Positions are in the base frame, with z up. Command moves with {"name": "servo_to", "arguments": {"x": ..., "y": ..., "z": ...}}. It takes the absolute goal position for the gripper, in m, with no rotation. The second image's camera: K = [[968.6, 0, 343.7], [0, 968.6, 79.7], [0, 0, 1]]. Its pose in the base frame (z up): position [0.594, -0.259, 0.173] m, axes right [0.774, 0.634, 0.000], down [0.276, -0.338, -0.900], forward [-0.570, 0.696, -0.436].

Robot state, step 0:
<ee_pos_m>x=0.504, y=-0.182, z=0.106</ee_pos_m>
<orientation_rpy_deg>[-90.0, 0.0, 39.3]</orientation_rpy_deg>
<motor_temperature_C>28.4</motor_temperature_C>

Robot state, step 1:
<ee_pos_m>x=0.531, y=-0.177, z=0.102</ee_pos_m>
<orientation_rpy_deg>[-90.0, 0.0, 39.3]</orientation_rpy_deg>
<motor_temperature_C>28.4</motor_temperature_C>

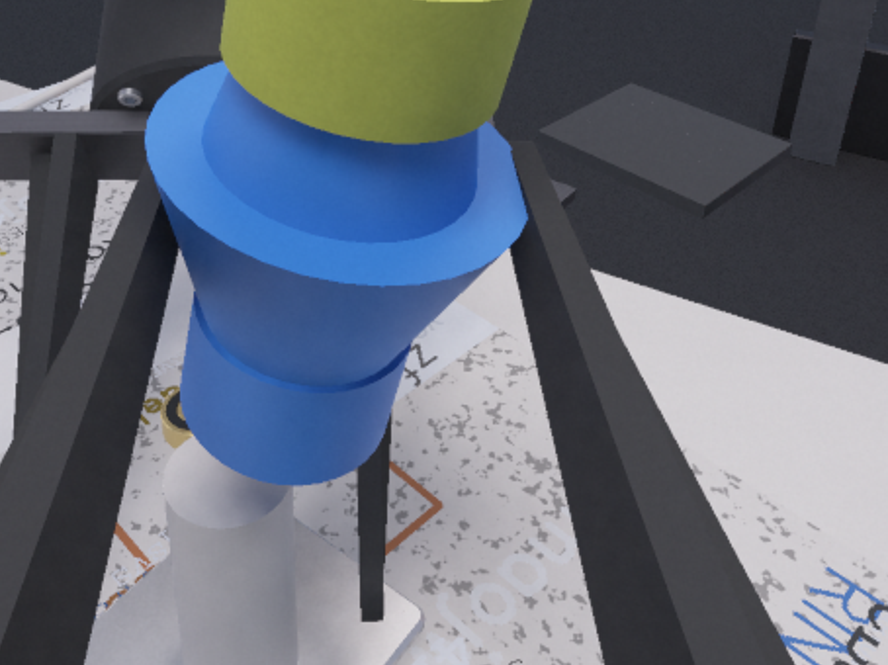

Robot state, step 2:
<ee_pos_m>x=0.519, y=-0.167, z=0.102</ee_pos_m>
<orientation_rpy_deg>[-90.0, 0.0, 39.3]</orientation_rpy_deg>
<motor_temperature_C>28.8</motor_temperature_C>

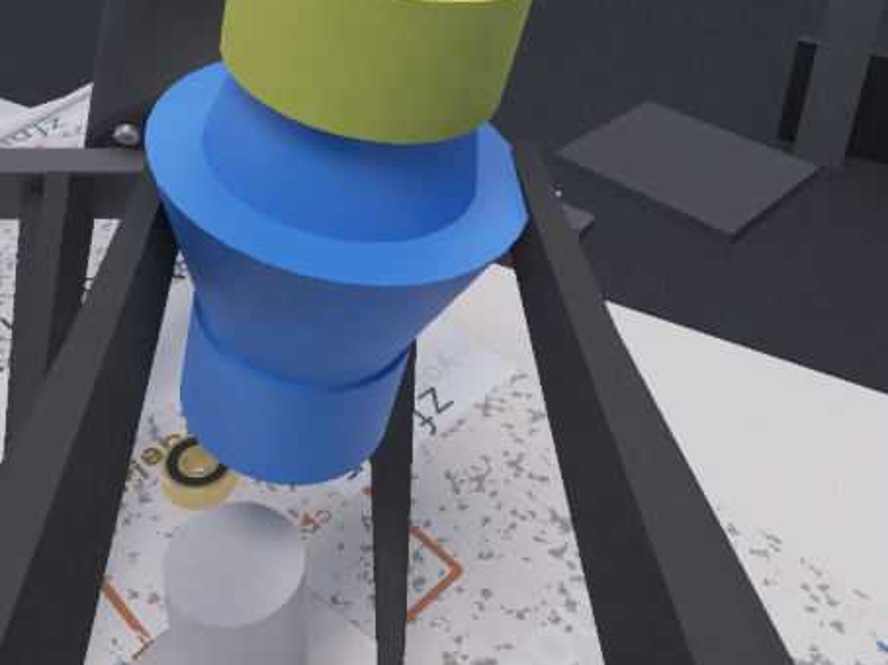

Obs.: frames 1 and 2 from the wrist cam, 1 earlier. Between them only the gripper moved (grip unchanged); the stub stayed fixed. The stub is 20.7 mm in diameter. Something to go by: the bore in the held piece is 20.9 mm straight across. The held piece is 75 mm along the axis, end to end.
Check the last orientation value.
[-90.0, 0.0, 39.3]
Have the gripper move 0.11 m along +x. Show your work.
Now at x=0.519, y=-0.167, z=0.102
Move by x=0.110, y=0.000, z=0.000
x: 0.519 + 0.110 = 0.629
y: -0.167 + 0.000 = -0.167
z: 0.102 + 0.000 = 0.102
=> {"name": "servo_to", "arguments": {"x": 0.629, "y": -0.167, "z": 0.102}}
